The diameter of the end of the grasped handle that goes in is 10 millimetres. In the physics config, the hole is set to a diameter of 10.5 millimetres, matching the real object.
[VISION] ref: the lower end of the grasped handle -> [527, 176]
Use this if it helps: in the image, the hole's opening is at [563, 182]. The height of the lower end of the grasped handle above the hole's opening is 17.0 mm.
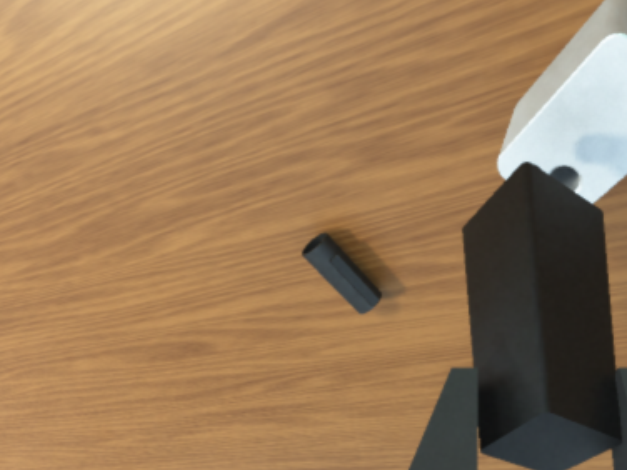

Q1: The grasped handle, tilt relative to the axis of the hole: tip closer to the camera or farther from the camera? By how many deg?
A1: closer, 5°

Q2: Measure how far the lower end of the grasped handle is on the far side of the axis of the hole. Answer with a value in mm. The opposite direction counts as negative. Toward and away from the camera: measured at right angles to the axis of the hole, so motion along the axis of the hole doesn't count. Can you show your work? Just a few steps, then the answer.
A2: Tip at [527, 176], hole at [563, 182]
Gap along the axis ≈ 17.0 mm
Pushed straight in, it lands at [535, 148]
Its miss has a component of 27.4 px closer to the camera
Scale that way ≈ 2.82 px/mm
Offset = 27.4 / 2.82 = 9.7 mm
So: -9.7

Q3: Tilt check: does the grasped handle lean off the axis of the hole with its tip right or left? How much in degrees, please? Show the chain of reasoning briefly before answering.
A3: Tip at [527, 176]
50 mm back along its center line: [538, 301]
If it were straight, that would be at [499, 284]
The difference has a component of 40.7 px right
At about 4.01 px/mm, that's 40.7 / 4.01 = 10.1 mm
Its rear end leans asin(10.1 / 50) = 12° that way, so its tip points left
So: left, 12°
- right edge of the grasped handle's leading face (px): [543, 177]
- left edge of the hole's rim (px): [548, 179]
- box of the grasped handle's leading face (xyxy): [512, 162, 543, 189]
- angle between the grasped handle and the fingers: 0°
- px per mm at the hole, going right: 3.0
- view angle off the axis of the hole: 31°
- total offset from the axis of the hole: 15.1 mm
